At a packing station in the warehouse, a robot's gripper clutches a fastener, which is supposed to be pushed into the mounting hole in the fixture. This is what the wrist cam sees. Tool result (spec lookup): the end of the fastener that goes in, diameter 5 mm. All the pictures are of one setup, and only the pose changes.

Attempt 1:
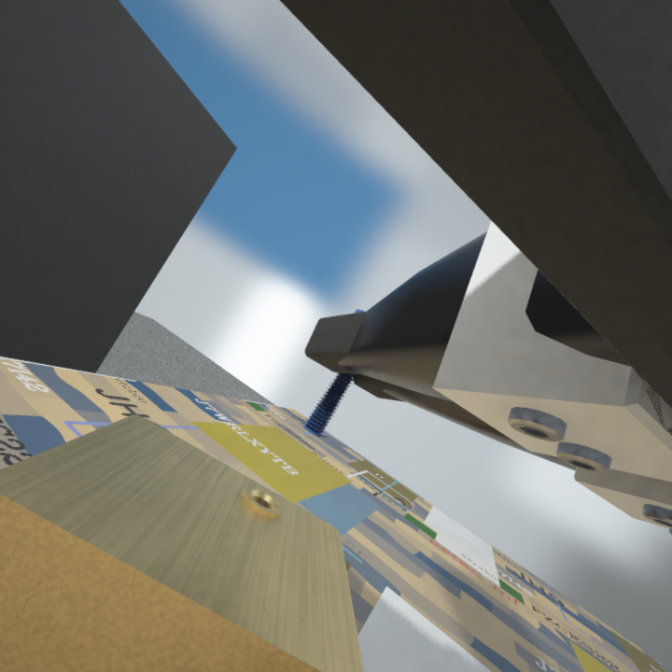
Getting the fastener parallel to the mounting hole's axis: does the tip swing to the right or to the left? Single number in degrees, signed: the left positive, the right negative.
-1
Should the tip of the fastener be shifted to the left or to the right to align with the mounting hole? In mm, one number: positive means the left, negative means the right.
1.5
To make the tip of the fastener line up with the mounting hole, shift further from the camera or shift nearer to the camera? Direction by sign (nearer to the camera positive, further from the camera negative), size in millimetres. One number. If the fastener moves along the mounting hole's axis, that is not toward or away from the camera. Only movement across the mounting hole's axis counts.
-2.3
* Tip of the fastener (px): (311, 431)
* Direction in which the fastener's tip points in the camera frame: [-0.52, 0.85, -0.09]

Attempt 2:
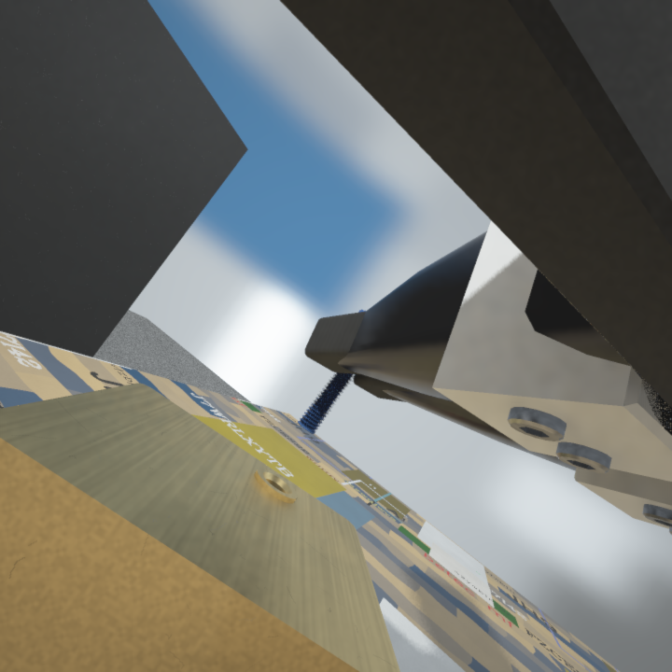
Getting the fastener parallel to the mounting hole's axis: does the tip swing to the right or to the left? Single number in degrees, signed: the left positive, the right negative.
-2
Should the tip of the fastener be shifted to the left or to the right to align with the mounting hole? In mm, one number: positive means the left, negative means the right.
-1.7
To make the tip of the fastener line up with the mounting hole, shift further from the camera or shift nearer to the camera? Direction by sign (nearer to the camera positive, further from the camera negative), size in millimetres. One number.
5.8
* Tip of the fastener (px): (305, 428)
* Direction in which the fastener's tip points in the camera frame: [-0.59, 0.80, -0.10]
